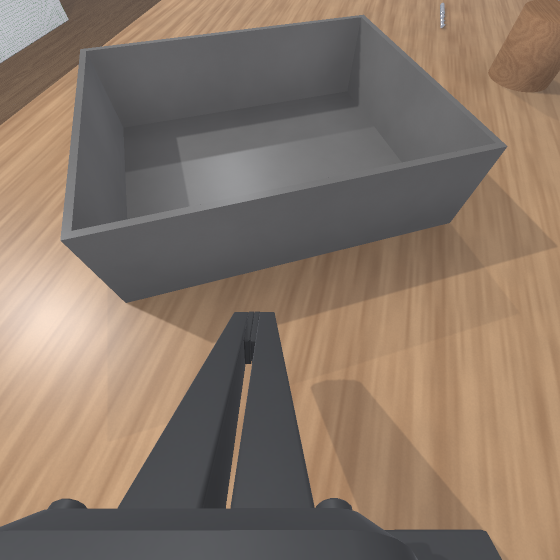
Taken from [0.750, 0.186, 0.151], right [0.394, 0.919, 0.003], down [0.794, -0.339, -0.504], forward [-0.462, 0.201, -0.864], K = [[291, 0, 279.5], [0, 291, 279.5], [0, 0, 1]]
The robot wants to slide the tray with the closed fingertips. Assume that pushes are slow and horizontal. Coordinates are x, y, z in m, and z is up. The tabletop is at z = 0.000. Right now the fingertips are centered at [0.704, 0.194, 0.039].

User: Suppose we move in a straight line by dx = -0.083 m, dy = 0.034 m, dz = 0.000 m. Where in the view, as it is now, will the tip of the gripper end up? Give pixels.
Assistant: [259, 174]

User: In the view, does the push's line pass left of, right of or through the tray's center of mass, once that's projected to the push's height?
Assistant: Through it

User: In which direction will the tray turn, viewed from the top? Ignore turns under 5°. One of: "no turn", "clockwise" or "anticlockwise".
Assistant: no turn

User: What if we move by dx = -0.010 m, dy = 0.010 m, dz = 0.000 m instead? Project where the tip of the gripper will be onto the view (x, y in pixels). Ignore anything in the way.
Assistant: [269, 294]

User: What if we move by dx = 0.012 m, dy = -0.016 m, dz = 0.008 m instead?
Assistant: [222, 357]

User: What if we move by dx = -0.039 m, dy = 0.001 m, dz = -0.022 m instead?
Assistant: [234, 274]

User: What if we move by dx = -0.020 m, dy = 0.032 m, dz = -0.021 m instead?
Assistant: [301, 282]

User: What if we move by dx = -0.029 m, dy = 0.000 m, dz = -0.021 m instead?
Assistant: [238, 289]
